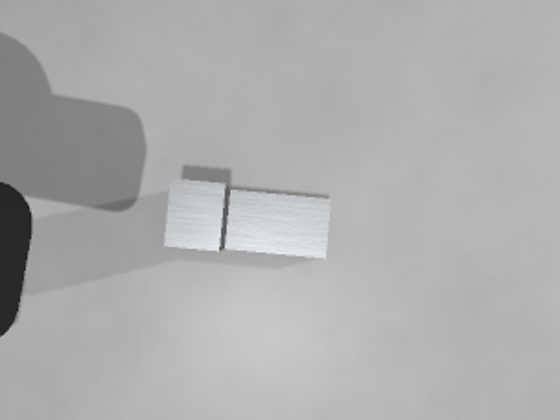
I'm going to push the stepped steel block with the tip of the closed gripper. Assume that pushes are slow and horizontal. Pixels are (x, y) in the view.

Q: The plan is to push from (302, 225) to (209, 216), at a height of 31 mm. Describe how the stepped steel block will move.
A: It slides along with almost no turn.
